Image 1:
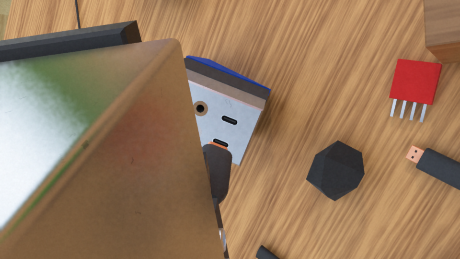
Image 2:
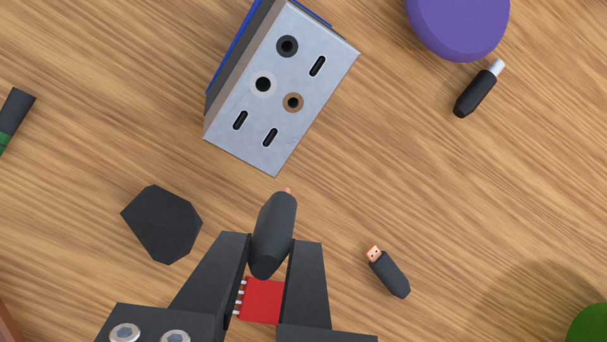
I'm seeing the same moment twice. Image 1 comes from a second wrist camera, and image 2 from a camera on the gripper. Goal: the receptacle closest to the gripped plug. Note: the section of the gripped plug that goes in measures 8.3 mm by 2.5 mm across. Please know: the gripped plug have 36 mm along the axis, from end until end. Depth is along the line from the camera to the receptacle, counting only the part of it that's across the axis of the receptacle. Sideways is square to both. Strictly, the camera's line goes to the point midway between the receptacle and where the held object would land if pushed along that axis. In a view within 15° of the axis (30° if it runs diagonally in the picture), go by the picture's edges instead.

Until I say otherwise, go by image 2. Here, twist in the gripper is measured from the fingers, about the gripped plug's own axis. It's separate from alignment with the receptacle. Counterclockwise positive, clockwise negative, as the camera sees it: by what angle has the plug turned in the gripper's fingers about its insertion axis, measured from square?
-31°
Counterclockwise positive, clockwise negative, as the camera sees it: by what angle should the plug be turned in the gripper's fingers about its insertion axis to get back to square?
31°
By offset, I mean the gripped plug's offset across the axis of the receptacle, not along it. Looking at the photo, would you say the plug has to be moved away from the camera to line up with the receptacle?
No
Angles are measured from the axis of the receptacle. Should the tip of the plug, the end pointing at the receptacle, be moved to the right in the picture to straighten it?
No
